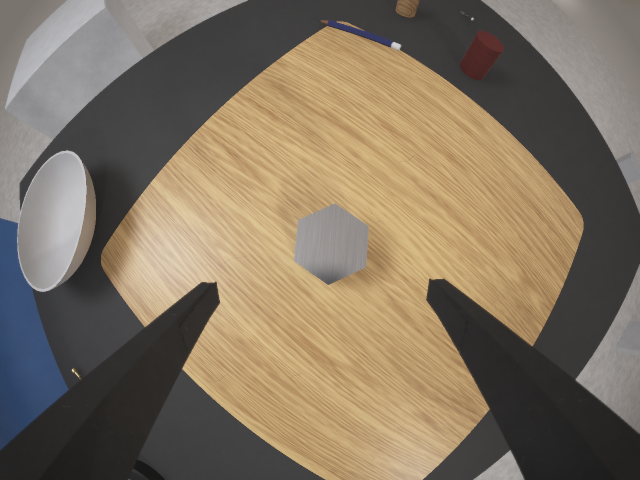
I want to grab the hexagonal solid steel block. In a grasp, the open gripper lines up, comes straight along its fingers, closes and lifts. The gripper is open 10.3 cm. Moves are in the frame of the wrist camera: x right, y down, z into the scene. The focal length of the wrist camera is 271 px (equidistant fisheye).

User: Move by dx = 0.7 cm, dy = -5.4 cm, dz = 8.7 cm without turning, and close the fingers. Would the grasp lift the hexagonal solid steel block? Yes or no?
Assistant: No

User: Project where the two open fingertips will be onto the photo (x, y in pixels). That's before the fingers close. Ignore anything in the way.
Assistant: (266, 204) and (394, 202)

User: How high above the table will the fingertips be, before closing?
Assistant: 2.6 cm
